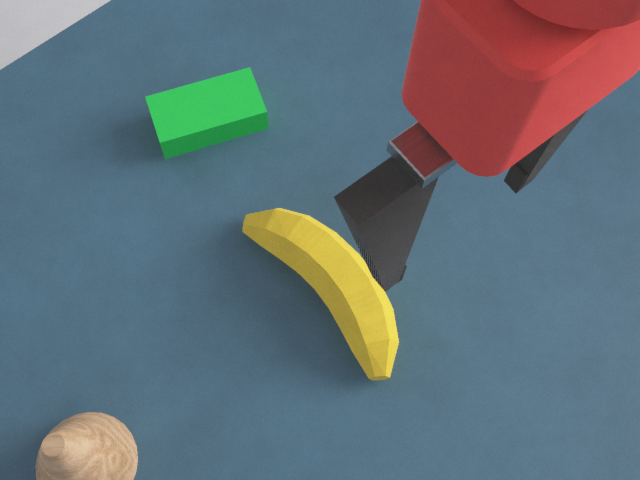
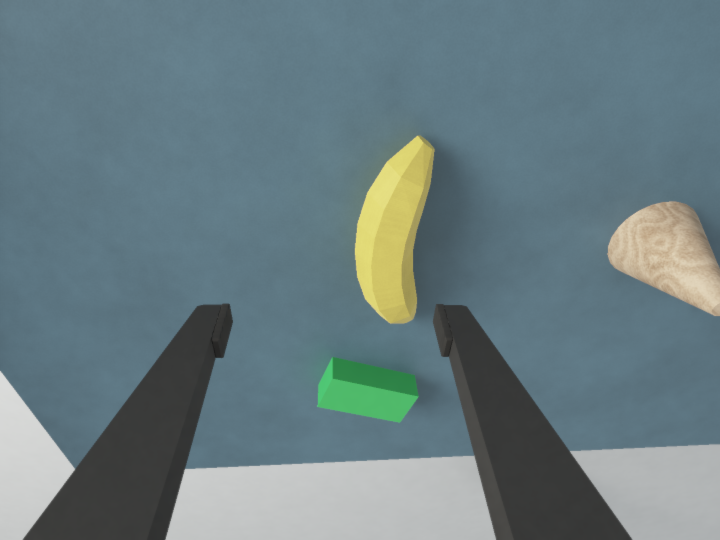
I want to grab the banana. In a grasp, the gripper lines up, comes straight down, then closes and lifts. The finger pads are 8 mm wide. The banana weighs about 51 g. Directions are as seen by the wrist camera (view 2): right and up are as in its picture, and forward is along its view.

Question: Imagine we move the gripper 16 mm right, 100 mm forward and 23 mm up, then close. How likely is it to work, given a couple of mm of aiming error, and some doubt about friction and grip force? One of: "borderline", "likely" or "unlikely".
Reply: borderline
